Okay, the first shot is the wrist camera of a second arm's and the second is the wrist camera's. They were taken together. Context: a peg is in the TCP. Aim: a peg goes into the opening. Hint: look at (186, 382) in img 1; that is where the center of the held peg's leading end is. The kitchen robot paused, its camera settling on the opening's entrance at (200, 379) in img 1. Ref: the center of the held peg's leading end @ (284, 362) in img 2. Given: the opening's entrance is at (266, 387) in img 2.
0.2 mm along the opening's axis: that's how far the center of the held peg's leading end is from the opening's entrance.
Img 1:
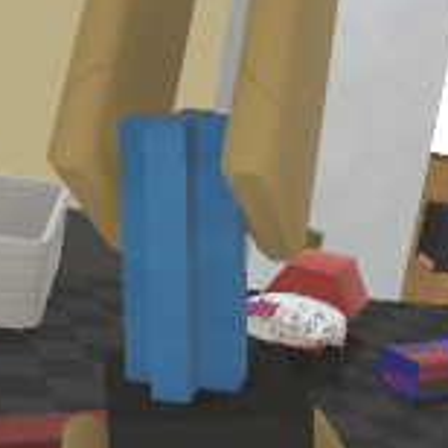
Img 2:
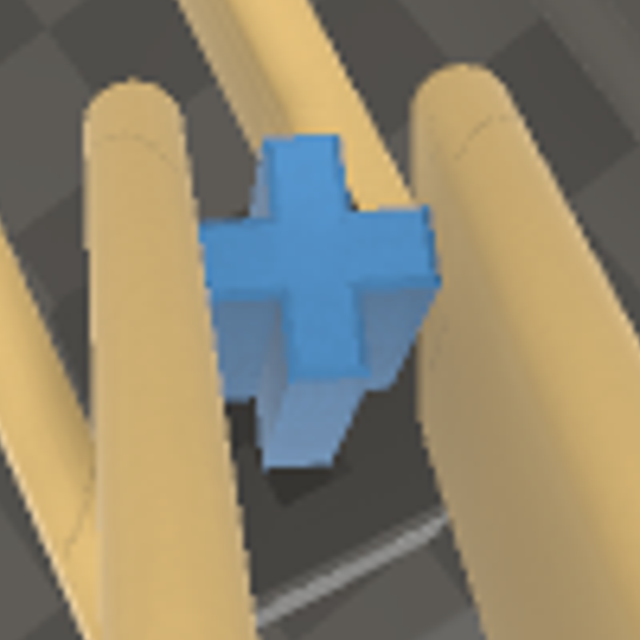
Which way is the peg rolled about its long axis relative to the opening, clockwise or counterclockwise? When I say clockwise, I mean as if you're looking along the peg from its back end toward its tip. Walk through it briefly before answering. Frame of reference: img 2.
Across its tip, its midline runs from (193, 369) to (376, 356)
Matched to the opening, that would run from (202, 403) to (365, 322)
So it's rolled about 21° clockwise
=> clockwise
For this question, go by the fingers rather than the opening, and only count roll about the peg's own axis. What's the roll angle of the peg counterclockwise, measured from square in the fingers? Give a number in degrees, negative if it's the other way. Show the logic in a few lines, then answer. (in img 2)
Across its tip, its midline runs from (193, 369) to (376, 356)
Square in the fingers, that would run from (193, 367) to (376, 358)
So it's rolled about 1° counterclockwise
=> +1
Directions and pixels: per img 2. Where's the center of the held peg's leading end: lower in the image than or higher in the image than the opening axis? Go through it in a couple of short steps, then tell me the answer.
Tip at (284, 362), opening at (266, 387)
Gap along the axis ≈ 0.2 mm
Pushed straight in, it lands at (284, 363)
Its miss has a component of 24.6 px up in the image
Scale that way ≈ 16.55 px/mm
Offset = 24.6 / 16.55 = 1.5 mm
=> higher
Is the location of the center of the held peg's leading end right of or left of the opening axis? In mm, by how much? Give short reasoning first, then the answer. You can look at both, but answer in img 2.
Tip at (284, 362), opening at (266, 387)
Gap along the axis ≈ 0.2 mm
Pushed straight in, it lands at (284, 363)
Its miss has a component of 18.8 px right
Scale that way ≈ 15.96 px/mm
Offset = 18.8 / 15.96 = 1.2 mm
=> 1.2 mm right
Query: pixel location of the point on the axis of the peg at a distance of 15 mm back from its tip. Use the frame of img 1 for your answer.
(184, 248)
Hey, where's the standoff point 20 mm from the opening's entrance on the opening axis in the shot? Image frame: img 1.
(197, 201)
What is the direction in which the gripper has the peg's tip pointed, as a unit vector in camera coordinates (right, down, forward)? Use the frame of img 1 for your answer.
[0.04, 0.97, 0.23]
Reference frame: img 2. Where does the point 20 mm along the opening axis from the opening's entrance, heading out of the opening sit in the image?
(285, 319)
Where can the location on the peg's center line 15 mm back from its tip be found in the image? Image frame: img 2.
(299, 311)
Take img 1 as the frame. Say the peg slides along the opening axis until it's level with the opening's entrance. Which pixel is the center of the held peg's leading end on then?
(186, 383)
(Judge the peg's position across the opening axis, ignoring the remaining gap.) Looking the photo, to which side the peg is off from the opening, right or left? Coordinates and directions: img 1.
Left
